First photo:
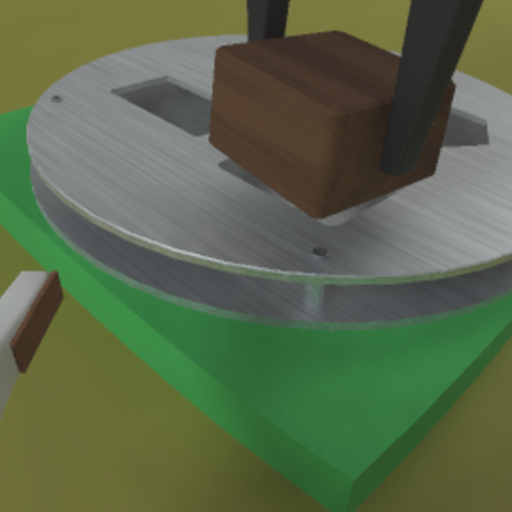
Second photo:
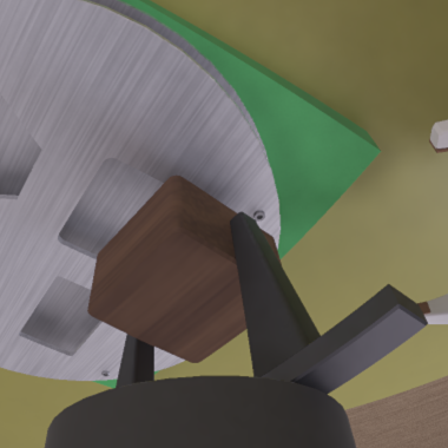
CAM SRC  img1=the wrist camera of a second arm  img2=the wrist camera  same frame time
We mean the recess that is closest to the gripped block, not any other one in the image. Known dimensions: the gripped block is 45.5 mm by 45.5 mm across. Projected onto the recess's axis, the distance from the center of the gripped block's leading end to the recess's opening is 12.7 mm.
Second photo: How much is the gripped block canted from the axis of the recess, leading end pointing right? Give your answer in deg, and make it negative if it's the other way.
-1

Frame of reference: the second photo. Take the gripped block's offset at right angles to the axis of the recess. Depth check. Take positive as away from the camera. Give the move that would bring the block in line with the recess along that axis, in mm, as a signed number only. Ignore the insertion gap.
+2.6

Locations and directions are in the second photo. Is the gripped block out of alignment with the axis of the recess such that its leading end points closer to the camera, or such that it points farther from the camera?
Farther

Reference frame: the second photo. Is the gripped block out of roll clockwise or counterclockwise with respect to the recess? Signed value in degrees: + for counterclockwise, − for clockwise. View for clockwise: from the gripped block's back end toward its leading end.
-7

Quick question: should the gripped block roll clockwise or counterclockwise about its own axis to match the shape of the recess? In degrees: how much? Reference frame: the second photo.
7 degrees counterclockwise

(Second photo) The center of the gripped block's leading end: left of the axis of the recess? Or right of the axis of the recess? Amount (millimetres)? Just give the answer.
18.2 mm right

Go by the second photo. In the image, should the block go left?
Yes
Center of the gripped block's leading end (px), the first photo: [322, 159]
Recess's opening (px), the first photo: [321, 170]
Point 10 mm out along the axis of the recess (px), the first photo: [325, 140]
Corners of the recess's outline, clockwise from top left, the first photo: [213, 164], [313, 127], [425, 176], [332, 228]
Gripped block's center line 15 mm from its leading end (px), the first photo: [330, 108]
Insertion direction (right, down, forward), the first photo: [-0.11, 0.88, 0.45]
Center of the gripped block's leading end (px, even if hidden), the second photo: [185, 248]
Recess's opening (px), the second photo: [135, 228]
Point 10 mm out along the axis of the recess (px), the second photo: [132, 246]
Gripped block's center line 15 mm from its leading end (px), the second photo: [186, 279]
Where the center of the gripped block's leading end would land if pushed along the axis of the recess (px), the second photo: [184, 225]
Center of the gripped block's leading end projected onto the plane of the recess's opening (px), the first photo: [317, 200]

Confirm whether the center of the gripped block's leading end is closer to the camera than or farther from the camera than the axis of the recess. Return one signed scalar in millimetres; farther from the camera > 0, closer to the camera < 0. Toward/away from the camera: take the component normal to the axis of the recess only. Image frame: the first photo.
-18.3

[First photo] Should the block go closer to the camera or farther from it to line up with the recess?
Farther
